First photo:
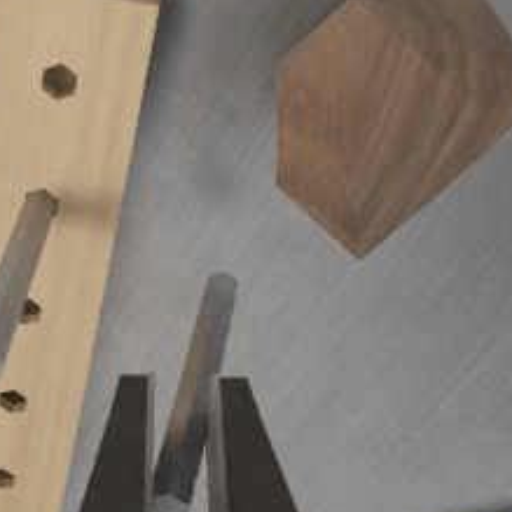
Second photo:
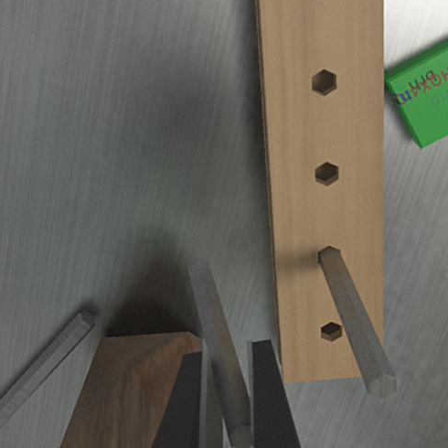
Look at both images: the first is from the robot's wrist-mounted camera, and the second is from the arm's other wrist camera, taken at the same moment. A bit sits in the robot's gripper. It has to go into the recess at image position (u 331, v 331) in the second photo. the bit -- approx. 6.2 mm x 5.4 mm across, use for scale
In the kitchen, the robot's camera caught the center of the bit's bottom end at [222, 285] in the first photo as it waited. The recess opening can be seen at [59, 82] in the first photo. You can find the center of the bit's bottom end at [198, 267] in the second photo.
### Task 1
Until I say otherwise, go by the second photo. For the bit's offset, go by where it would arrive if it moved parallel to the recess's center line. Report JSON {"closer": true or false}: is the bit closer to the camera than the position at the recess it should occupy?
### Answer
{"closer": true}
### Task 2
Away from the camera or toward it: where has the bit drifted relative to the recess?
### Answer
Toward it
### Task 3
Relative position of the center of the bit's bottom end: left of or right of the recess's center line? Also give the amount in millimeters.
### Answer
Left, 30.6 mm
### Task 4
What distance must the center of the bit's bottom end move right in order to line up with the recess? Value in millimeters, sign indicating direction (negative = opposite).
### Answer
30.6
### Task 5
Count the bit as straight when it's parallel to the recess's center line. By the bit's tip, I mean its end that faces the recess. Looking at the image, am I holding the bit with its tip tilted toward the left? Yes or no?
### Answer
Yes
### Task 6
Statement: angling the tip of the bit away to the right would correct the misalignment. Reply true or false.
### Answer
true
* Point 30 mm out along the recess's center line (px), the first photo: [24, 160]
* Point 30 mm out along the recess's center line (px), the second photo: [360, 416]
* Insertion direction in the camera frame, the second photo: [-0.01, -0.33, 0.95]
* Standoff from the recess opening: 7.0 mm
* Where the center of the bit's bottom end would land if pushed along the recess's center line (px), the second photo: [198, 252]
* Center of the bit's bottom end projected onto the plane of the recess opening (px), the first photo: [223, 263]
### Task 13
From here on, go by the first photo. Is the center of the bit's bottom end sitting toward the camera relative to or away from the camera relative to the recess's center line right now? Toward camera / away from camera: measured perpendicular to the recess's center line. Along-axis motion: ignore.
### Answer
Away
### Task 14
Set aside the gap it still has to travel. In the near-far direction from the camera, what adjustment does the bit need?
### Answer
Move it nearer the camera.
